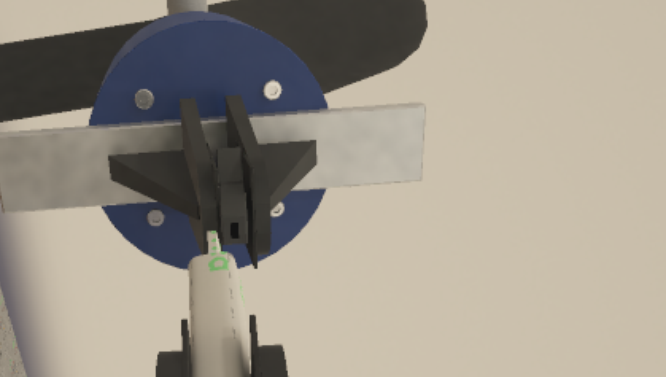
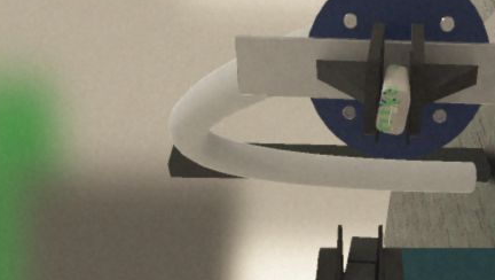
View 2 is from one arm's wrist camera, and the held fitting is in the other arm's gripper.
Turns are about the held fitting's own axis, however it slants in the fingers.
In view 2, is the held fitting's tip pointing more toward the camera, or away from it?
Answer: toward
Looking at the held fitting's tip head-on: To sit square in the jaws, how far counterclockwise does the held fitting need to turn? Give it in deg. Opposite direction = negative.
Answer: 9
